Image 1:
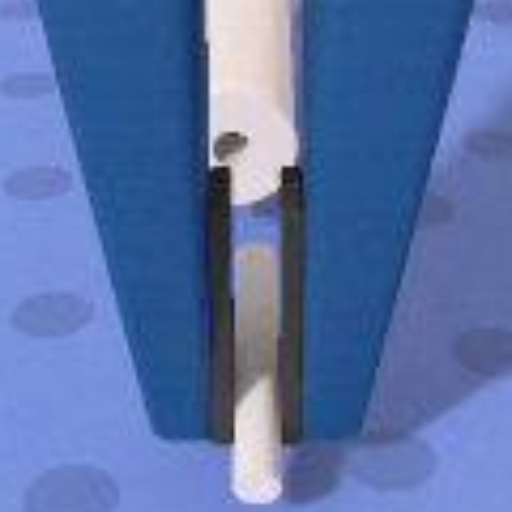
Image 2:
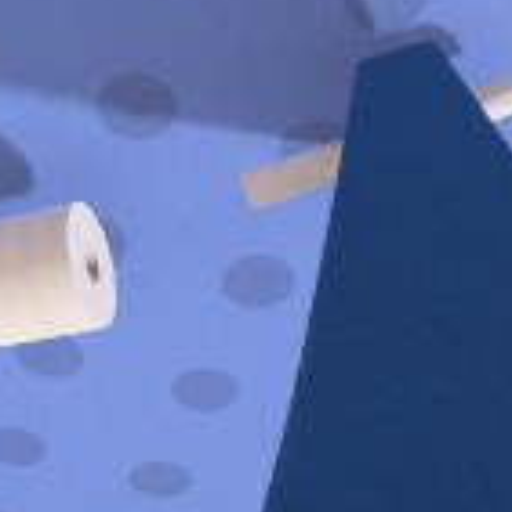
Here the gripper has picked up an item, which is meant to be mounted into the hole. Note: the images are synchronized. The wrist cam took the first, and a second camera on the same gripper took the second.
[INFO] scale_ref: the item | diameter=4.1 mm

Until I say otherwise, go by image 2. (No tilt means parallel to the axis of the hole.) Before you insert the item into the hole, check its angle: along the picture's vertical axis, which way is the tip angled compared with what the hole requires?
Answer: Down
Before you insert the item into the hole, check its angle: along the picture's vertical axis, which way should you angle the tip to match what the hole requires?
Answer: Up
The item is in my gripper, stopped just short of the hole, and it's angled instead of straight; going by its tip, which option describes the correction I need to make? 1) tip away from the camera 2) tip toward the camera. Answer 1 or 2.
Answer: 1
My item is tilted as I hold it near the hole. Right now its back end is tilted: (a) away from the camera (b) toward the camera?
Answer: a
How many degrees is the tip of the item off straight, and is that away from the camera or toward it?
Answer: 6°, toward the camera
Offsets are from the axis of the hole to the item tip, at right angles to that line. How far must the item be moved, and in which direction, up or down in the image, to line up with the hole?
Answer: 3.8 mm down
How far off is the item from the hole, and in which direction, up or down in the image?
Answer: 3.8 mm up
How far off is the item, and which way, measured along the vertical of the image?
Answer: 3.8 mm toward the top
